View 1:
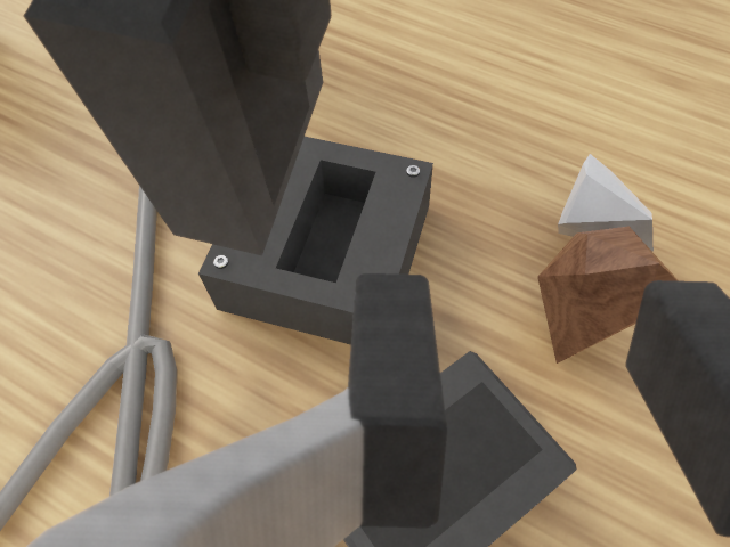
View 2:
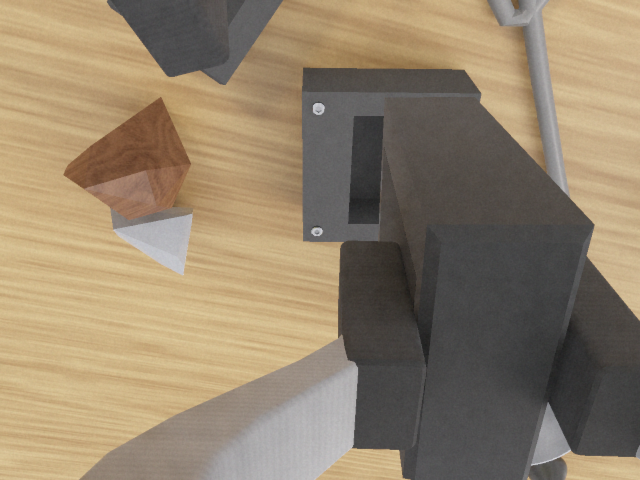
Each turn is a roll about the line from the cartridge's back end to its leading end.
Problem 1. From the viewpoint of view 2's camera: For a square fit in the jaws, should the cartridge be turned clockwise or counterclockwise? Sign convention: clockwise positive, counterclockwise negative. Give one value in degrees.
1

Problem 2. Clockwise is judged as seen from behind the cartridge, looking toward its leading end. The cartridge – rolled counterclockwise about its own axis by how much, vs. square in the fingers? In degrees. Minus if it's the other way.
1

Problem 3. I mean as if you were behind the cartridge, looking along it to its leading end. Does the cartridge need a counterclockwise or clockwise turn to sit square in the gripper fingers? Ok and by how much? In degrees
Clockwise, 1 degree

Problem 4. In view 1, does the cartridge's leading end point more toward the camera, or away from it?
Away
